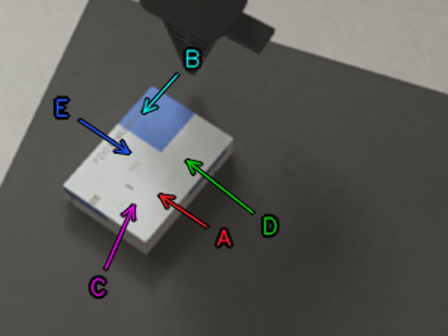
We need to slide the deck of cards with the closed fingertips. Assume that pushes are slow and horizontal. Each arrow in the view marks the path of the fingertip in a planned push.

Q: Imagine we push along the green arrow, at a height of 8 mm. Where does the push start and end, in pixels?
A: From (252, 212) to (187, 161)

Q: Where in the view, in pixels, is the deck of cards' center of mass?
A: (149, 168)

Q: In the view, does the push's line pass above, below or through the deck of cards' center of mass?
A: Above it

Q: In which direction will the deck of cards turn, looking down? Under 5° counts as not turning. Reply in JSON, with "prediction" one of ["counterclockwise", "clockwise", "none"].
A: {"prediction": "counterclockwise"}
